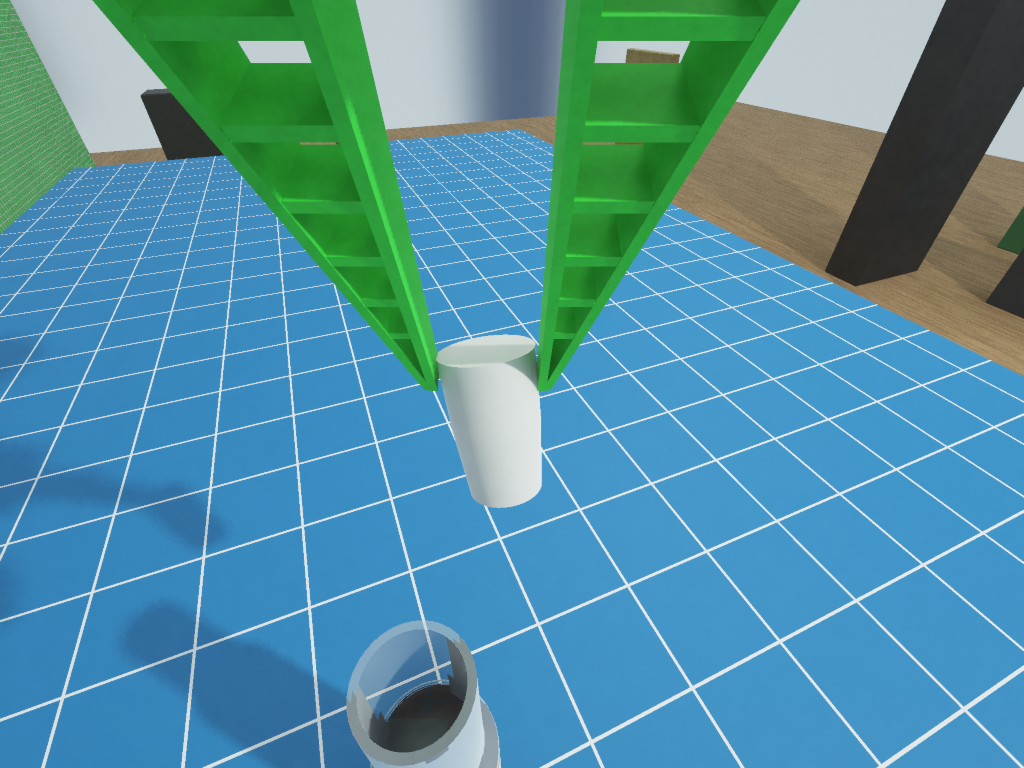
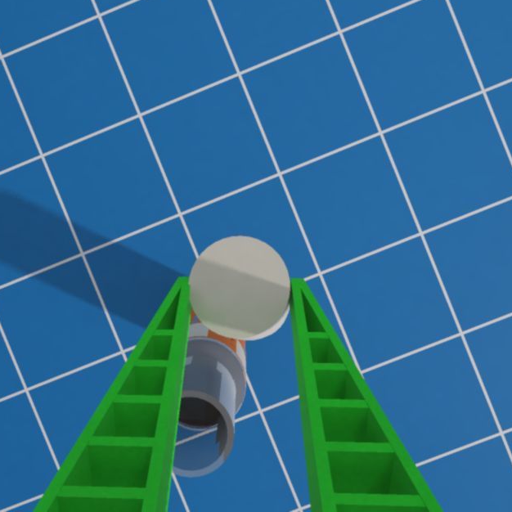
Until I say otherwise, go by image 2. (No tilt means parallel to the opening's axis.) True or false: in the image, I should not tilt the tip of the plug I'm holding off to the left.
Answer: False
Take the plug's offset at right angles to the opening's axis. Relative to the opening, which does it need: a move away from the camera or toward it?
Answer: away
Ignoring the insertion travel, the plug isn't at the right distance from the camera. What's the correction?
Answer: Move it farther from the camera.
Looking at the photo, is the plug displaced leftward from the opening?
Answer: No
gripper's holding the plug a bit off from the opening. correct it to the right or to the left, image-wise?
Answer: to the left
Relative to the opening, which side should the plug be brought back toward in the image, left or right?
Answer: Left
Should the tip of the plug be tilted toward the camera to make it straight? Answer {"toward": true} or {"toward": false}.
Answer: {"toward": true}
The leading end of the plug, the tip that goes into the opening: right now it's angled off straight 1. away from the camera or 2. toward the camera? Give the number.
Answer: 1
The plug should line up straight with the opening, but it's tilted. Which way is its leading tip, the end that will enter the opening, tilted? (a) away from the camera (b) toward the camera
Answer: a
